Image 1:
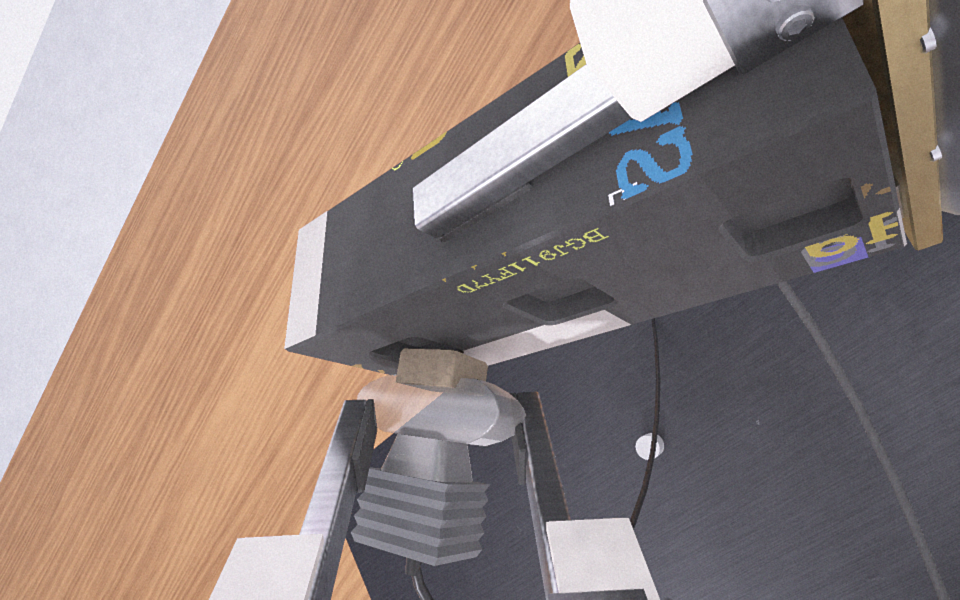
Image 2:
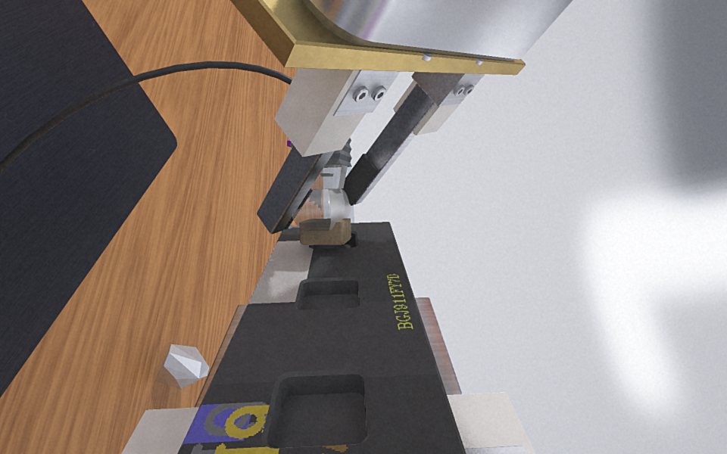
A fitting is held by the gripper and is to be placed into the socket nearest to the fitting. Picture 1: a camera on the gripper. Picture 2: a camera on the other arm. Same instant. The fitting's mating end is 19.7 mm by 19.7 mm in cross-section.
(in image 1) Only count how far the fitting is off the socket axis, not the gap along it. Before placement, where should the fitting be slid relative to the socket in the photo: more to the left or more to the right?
It should be slid more to the left.

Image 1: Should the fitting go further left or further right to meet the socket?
left

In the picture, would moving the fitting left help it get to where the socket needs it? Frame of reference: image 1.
Yes

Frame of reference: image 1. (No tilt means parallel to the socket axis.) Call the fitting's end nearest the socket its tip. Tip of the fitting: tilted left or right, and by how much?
Right by 9°

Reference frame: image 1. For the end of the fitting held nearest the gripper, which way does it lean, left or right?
left

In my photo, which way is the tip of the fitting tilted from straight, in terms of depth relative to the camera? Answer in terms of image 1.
Toward the camera

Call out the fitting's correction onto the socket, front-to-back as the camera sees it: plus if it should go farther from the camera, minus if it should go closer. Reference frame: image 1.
+5 mm
